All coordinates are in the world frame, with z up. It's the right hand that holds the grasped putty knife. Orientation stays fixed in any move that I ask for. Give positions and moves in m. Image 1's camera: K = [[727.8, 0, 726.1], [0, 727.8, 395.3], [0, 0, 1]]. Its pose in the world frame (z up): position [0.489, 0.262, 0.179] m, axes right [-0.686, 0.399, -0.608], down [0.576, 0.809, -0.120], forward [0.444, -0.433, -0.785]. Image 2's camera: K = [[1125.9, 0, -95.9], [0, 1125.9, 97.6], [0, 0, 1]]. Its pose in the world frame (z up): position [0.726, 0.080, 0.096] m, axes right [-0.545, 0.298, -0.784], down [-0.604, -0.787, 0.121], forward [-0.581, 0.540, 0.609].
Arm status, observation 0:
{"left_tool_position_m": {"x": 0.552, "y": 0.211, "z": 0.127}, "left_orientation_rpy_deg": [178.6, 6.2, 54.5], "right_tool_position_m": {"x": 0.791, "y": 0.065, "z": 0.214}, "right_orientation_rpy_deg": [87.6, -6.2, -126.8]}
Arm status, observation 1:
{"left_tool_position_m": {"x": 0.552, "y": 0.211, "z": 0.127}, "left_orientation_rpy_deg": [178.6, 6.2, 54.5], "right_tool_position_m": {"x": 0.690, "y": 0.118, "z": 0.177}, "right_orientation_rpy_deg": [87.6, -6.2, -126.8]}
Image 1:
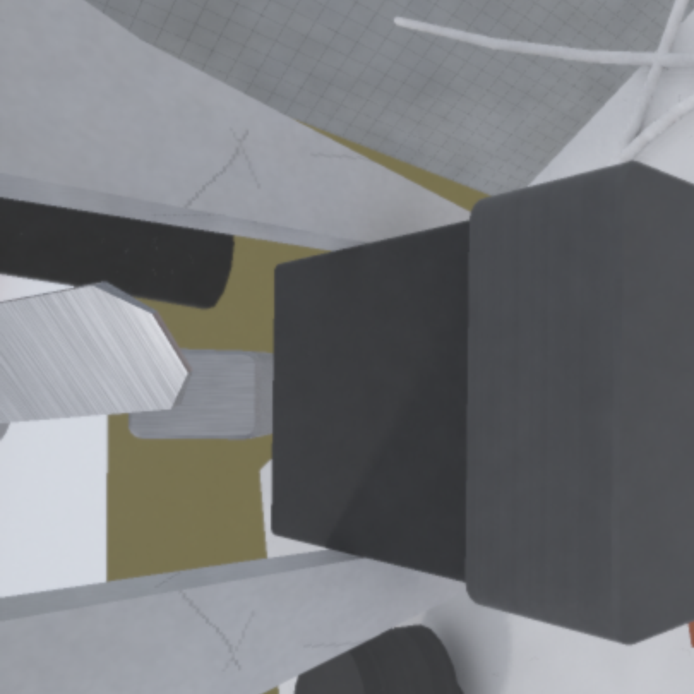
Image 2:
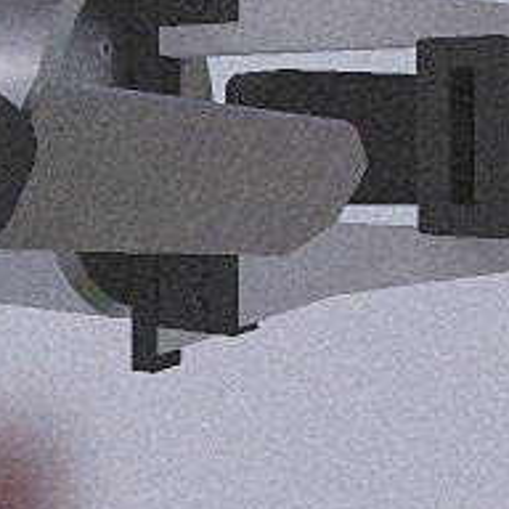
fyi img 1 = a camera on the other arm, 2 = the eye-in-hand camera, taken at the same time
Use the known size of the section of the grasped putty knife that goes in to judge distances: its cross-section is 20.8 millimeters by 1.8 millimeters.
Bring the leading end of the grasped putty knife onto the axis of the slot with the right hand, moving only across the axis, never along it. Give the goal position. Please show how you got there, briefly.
Now at {"x": 0.690, "y": 0.118, "z": 0.177}
Move by {"x": 0.005, "y": 0.006, "z": -0.007}
x: 0.690 + 0.005 = 0.695
y: 0.118 + 0.006 = 0.124
z: 0.177 - 0.007 = 0.170
Answer: {"x": 0.695, "y": 0.124, "z": 0.170}

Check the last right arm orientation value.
[87.6, -6.2, -126.8]

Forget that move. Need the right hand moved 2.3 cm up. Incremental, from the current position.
{"x": 0.000, "y": 0.000, "z": 0.023}
